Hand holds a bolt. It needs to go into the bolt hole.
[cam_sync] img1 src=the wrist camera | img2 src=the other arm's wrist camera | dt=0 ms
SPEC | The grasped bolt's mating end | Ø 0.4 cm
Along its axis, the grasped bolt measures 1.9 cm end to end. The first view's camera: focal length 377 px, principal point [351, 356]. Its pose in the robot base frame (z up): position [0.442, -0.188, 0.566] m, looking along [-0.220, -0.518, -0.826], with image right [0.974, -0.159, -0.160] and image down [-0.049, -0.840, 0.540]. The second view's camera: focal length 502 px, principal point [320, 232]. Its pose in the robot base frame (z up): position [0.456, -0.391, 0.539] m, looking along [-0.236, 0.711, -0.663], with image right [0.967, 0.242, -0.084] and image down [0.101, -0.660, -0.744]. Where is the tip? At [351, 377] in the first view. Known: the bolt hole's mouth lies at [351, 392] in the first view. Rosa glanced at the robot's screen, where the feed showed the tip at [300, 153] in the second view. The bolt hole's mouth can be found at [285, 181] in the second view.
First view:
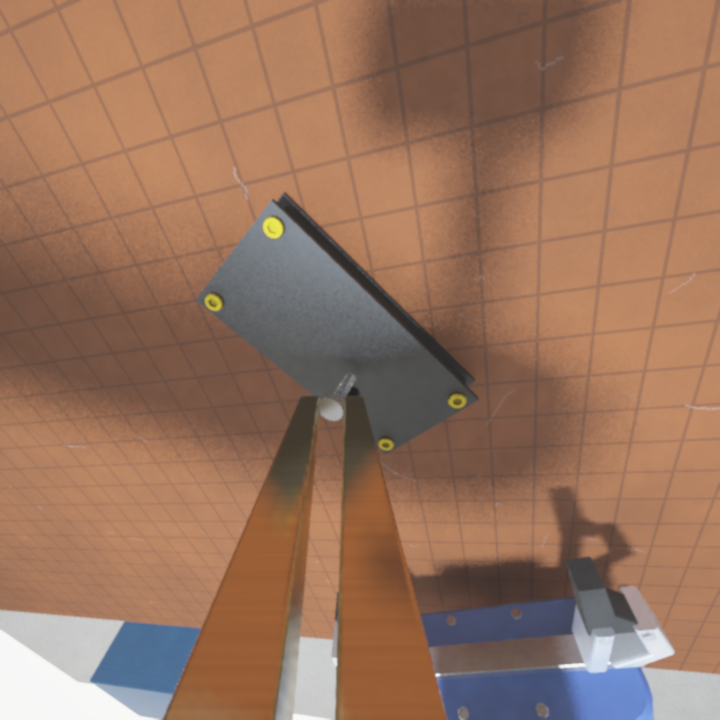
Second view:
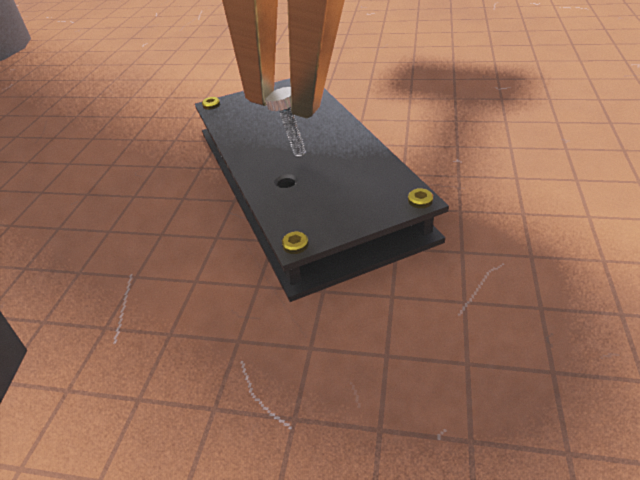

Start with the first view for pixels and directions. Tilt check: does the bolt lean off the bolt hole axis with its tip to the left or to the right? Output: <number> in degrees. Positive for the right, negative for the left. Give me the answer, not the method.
12

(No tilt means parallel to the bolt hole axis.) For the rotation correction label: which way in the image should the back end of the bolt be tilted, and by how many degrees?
Right, 12°

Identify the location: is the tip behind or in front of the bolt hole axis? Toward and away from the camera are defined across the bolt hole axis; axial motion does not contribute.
in front

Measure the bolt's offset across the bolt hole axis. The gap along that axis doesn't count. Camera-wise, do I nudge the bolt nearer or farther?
farther
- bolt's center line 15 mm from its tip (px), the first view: [335, 401]
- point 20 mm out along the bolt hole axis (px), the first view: [342, 428]
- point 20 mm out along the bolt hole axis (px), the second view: [276, 121]
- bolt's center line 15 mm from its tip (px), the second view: [285, 108]
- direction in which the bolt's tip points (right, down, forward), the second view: [0.26, 0.78, 0.57]
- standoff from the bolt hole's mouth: 3.5 mm
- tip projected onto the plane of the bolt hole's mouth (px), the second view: [301, 162]
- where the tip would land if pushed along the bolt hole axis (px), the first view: [352, 372]

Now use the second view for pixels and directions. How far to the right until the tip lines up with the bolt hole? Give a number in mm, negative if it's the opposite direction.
-5.4

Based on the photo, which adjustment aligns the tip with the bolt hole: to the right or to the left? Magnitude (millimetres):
left, 5.4 mm
